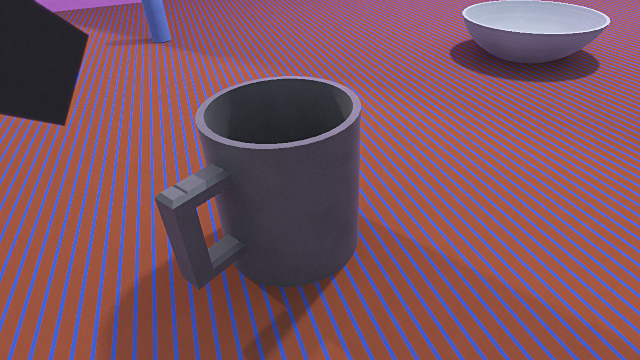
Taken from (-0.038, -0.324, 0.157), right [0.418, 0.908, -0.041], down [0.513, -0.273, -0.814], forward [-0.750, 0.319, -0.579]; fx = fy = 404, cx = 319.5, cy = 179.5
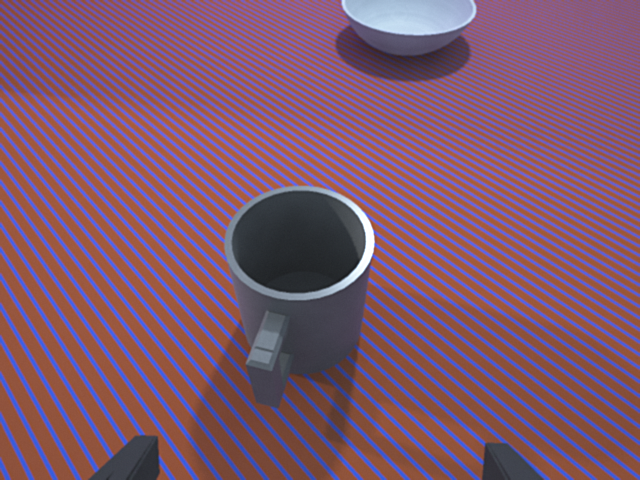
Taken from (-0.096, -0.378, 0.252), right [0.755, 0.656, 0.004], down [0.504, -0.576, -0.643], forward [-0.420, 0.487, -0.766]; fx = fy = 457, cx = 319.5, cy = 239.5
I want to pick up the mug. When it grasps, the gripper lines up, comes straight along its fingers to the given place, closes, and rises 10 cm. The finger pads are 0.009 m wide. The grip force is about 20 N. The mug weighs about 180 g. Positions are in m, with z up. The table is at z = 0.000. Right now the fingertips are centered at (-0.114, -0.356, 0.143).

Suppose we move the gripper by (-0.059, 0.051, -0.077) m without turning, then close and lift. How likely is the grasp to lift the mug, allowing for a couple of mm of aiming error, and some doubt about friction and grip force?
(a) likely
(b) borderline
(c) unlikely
b

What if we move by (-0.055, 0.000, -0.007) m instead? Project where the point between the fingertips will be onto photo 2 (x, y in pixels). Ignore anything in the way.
(175, 329)

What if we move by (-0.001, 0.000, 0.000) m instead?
(315, 453)

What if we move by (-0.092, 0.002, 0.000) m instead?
(99, 242)

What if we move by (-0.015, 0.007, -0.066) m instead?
(300, 465)

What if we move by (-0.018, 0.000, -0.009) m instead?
(267, 418)

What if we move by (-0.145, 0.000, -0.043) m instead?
(64, 247)

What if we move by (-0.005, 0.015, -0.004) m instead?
(343, 399)
